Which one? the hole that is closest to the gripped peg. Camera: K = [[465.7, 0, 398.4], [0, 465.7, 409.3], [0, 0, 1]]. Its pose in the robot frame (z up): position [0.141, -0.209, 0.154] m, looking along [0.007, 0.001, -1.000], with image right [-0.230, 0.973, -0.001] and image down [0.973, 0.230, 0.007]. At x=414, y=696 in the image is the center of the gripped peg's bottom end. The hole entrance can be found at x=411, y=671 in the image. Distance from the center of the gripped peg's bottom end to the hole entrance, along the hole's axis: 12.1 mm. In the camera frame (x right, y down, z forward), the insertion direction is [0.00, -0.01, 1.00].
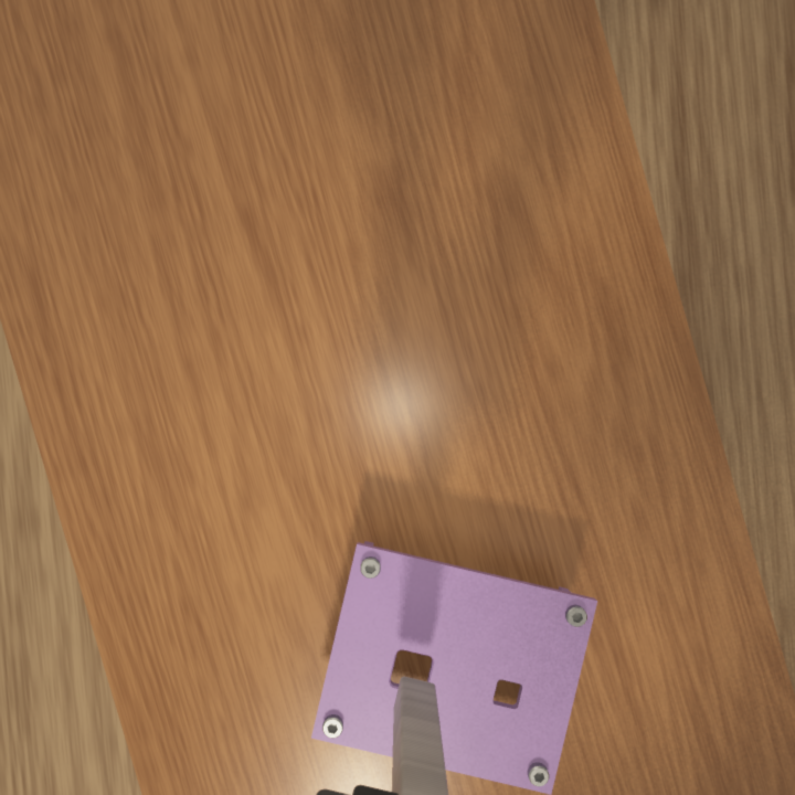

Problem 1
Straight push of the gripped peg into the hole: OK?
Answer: Yes. It's lined up and straight, so slide it straight in.
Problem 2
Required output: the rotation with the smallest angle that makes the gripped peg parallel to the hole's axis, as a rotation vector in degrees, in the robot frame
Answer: [0, 0, 0]
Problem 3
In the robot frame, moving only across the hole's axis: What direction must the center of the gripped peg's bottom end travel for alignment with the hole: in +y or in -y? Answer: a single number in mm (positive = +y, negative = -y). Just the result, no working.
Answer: -0.5
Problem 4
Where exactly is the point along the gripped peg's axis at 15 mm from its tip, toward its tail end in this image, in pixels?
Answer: x=416, y=736
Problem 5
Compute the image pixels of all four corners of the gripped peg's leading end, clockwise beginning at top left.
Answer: x=401, y=675, x=436, y=683, x=427, y=718, x=392, y=710
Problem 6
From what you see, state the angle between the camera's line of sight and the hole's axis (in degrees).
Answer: 30°
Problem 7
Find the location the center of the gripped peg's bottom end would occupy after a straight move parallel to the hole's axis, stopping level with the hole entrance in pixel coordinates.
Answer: x=413, y=671
